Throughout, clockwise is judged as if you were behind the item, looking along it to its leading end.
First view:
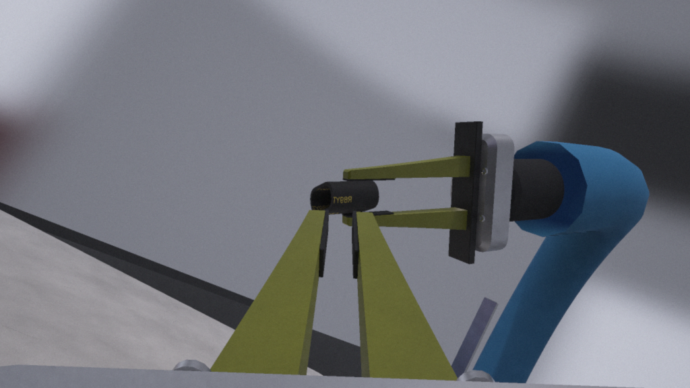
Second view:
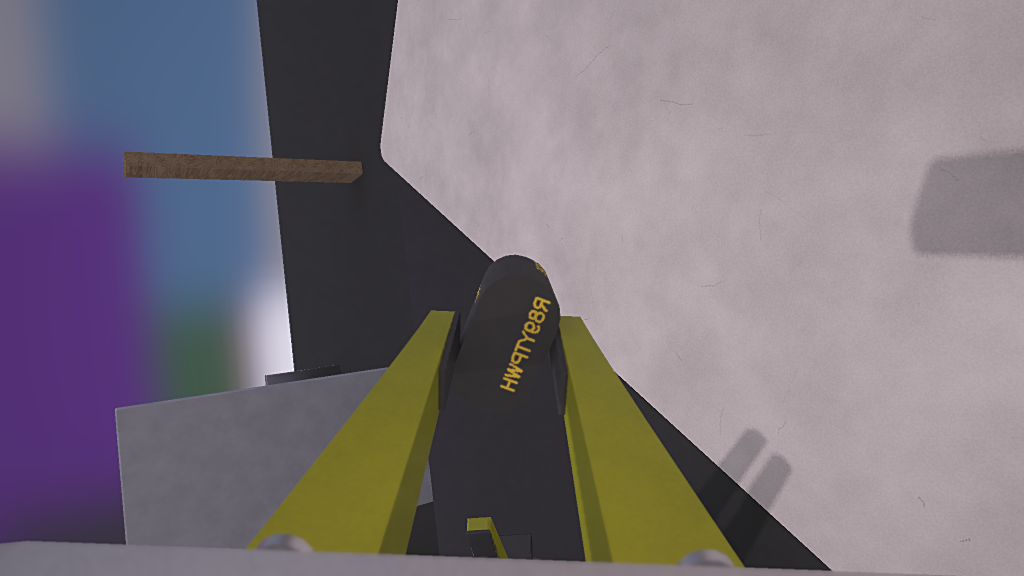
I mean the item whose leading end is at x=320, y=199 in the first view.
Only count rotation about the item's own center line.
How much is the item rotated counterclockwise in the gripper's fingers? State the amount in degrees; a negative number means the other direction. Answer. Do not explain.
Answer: -19
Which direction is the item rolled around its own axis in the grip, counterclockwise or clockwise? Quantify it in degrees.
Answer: 19 degrees clockwise
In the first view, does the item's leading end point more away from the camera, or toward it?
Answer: Toward
